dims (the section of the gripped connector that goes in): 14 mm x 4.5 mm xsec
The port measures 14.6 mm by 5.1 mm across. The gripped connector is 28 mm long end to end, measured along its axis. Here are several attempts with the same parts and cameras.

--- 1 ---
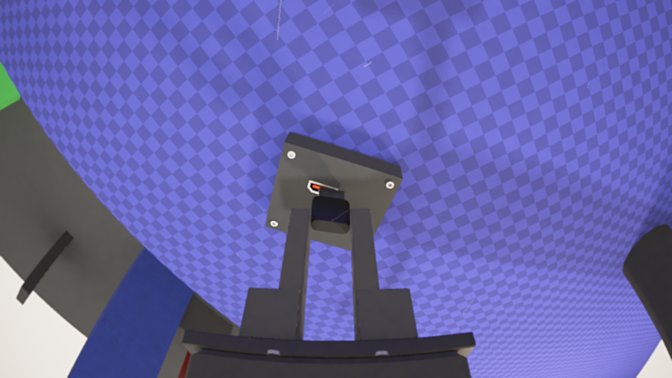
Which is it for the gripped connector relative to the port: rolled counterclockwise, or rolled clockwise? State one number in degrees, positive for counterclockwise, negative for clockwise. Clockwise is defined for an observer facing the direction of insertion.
6
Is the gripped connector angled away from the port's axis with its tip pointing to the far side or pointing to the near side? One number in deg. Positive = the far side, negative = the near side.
-2
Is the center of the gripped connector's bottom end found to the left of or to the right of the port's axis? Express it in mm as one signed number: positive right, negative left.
5

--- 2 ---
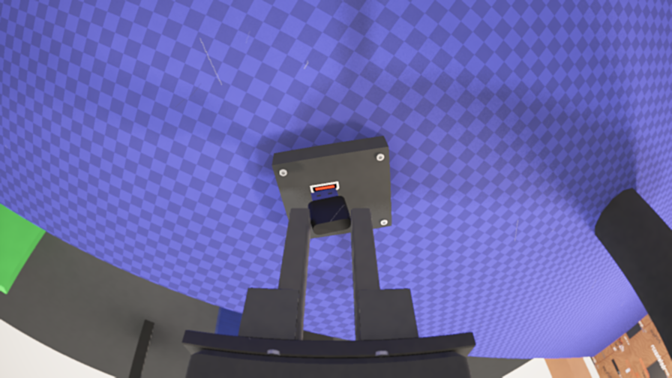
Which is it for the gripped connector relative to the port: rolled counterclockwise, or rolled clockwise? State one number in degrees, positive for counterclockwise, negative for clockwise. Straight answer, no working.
-1
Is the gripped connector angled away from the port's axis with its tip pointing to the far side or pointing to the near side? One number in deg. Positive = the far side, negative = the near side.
0
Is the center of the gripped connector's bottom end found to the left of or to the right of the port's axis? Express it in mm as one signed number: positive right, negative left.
-1

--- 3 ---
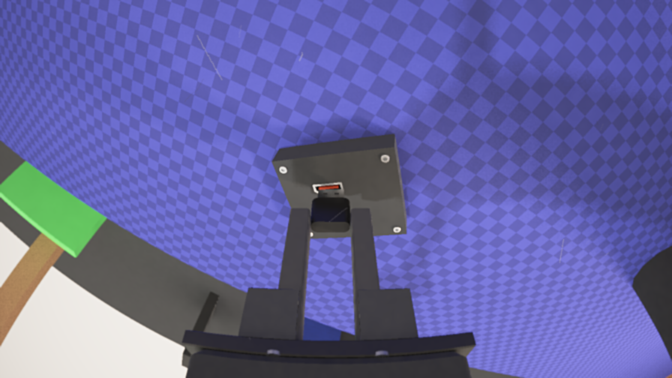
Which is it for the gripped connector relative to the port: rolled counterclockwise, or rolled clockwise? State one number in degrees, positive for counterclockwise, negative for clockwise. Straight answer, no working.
-14
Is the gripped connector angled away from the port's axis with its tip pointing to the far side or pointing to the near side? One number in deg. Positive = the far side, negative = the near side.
4
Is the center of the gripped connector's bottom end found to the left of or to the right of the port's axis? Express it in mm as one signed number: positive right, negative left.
2

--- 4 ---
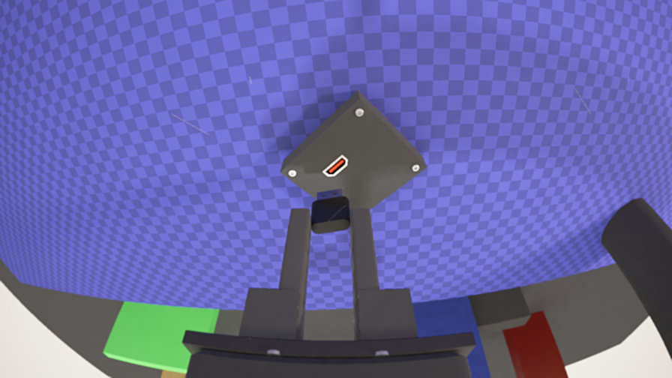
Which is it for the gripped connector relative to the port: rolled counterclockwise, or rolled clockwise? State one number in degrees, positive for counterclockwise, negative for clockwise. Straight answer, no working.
-34
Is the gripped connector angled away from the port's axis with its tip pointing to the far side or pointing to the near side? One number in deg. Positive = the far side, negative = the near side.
2
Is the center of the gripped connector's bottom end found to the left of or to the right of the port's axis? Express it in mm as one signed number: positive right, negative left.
-3

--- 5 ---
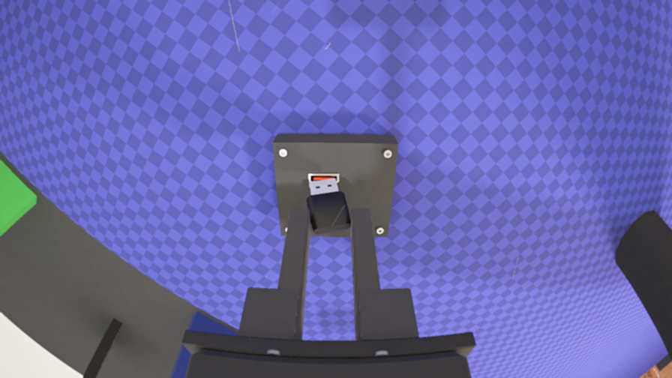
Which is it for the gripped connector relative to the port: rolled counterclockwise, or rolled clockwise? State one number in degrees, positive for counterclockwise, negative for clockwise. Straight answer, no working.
1
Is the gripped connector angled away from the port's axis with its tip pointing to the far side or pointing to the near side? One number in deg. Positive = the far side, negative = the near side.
-28
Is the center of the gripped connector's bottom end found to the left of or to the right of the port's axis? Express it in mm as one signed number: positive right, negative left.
-1

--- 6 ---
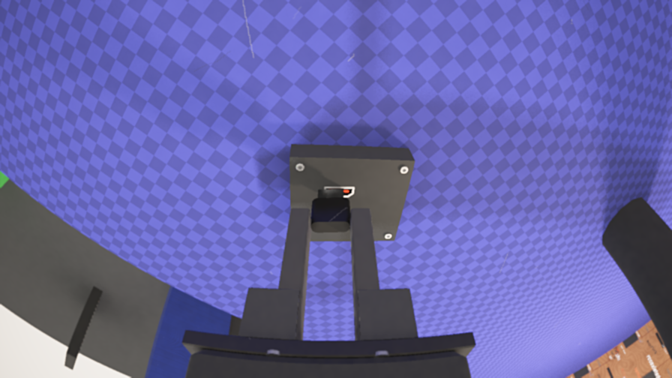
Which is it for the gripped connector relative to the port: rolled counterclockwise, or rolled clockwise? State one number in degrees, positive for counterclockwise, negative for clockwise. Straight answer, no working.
6
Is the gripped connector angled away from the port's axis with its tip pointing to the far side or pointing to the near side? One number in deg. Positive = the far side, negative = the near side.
1
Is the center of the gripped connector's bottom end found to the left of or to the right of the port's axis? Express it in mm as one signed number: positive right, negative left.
-4

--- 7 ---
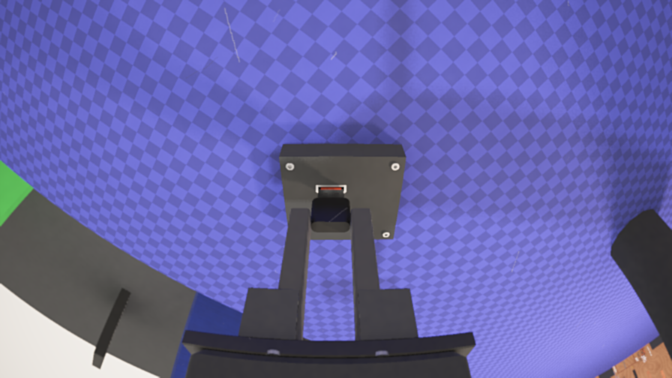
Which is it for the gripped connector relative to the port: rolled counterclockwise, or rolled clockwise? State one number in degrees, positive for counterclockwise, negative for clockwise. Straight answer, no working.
0
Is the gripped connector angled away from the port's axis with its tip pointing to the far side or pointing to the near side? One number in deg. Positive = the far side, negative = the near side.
0
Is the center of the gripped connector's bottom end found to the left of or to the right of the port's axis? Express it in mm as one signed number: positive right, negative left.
0

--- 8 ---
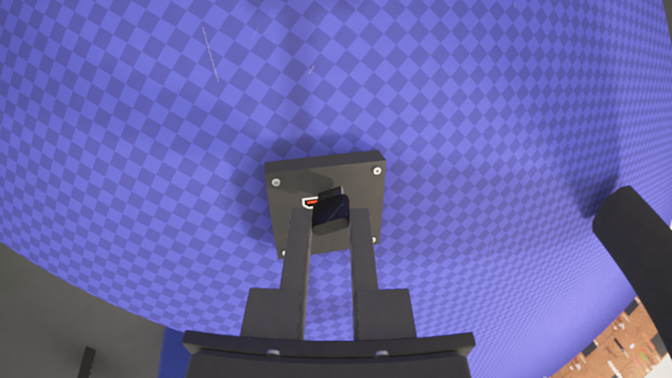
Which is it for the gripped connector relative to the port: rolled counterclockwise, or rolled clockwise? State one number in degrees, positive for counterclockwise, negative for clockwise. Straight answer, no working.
23
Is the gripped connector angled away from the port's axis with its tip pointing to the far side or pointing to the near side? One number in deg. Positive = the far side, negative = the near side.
-2
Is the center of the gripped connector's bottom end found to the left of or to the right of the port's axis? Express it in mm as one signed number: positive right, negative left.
9
